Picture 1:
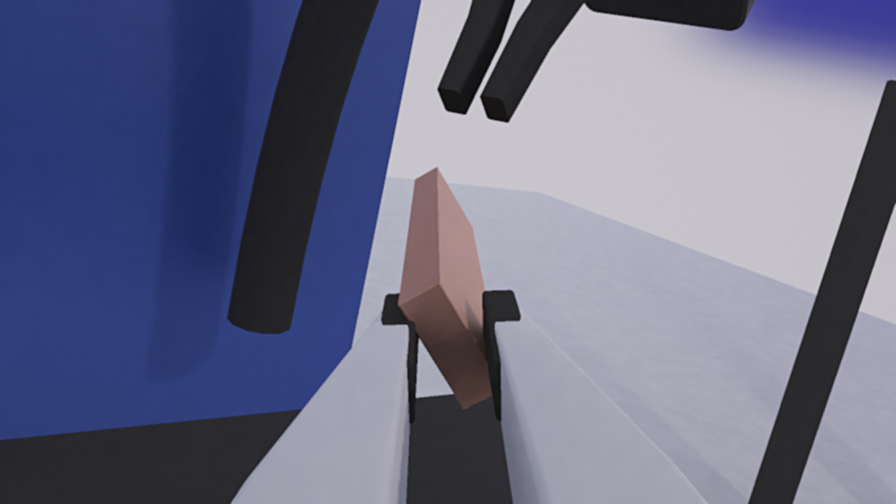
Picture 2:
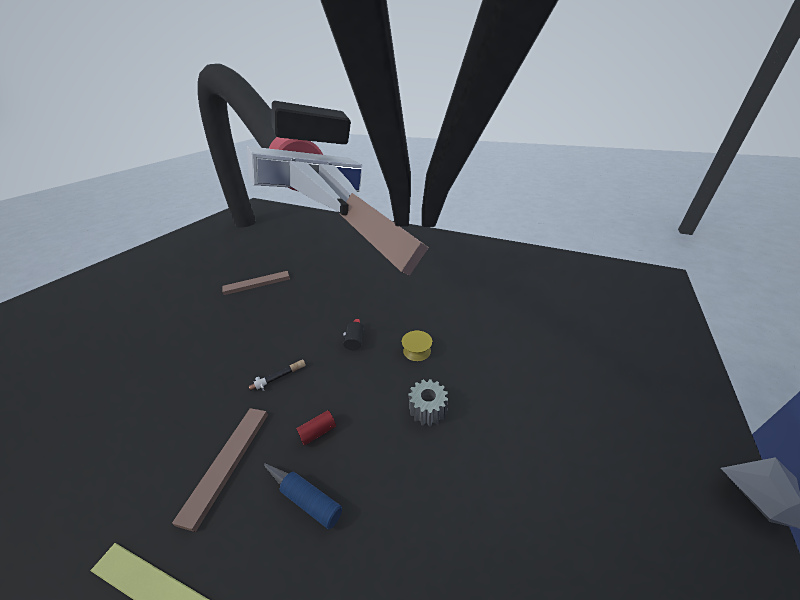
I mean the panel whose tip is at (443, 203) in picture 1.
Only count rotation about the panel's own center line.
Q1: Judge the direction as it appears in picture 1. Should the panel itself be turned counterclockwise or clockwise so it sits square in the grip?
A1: Clockwise
